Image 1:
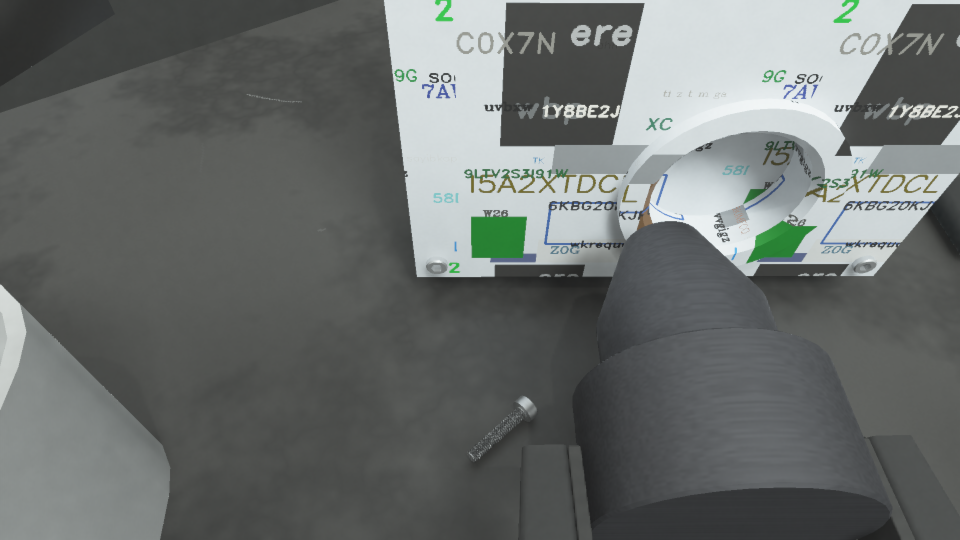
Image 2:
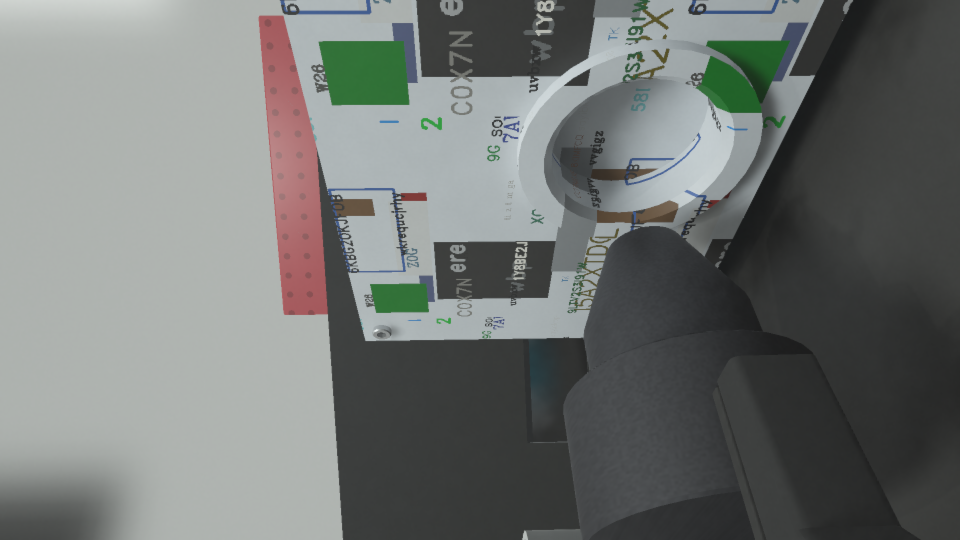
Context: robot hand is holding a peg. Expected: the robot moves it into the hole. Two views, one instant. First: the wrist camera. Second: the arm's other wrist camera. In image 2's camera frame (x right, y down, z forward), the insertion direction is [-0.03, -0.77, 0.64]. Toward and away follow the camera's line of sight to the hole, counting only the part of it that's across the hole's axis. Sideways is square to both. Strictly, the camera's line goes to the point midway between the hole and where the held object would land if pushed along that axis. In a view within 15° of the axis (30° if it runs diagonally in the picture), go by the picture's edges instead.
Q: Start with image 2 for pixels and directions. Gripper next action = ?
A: Shift the peg 3.7 mm right and 16.5 mm toward the camera. Then slide it straight in.
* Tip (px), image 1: [661, 246]
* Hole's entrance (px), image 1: [730, 201]
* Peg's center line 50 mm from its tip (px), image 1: [719, 486]
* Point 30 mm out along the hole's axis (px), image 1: [775, 313]
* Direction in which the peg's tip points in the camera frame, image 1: [0.00, -0.79, 0.62]
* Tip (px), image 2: [644, 251]
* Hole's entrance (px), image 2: [636, 158]
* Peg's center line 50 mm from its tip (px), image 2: [712, 488]
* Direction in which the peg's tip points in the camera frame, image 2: [-0.05, -0.78, 0.62]
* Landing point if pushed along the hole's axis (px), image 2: [634, 216]
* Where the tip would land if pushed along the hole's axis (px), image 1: [651, 211]
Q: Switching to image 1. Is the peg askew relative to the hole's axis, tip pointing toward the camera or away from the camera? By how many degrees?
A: Toward, 1 degree
